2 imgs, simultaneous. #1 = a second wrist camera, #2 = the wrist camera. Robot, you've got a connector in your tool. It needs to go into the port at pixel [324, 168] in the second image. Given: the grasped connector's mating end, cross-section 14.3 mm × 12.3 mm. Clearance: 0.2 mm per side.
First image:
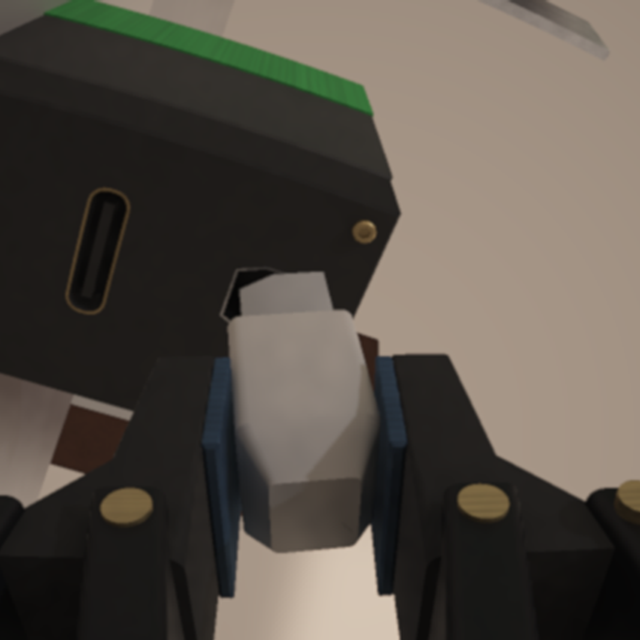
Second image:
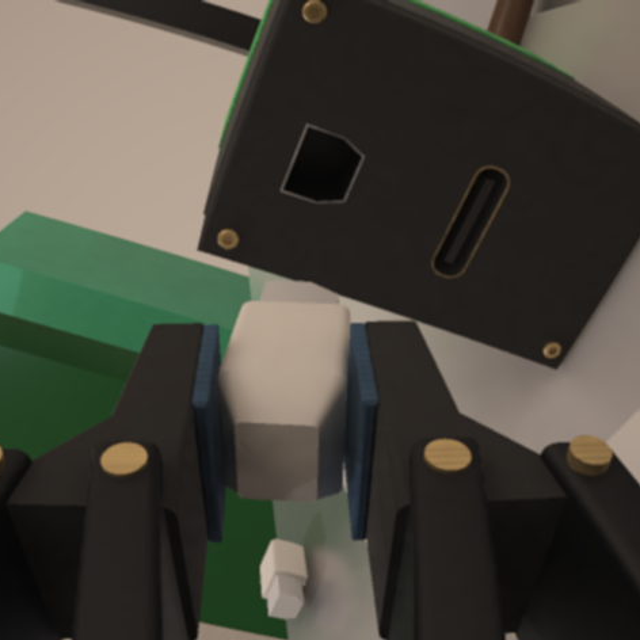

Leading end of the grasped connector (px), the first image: (282, 313)
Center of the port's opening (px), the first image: (260, 302)
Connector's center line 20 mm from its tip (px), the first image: (295, 397)
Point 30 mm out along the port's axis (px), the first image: (253, 385)
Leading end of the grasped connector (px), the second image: (302, 319)
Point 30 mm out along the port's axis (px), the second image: (333, 227)
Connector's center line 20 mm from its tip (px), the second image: (292, 377)
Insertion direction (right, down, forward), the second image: [-0.02, -0.60, 0.80]
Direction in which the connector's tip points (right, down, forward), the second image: [0.09, -0.52, 0.85]
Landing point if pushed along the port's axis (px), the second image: (298, 237)
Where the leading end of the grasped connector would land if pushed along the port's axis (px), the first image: (285, 229)
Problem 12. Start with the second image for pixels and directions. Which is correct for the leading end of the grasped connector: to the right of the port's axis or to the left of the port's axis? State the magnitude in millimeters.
6.8 mm left
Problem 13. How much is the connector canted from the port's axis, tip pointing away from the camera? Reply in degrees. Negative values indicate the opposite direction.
6
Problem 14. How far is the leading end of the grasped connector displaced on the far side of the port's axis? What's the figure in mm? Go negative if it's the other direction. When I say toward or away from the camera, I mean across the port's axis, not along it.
14.9
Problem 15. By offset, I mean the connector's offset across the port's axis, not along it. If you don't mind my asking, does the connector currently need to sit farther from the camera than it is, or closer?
closer
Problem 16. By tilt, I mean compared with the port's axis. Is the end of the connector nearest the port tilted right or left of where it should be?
right
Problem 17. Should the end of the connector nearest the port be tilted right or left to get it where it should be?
left
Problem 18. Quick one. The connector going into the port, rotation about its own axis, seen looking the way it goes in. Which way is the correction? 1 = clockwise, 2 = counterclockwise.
1
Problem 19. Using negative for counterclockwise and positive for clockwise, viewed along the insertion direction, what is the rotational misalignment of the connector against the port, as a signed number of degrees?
-21°
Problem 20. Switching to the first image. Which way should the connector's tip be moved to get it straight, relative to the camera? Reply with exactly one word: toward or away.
away
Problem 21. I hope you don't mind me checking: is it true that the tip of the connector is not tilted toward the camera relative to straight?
No
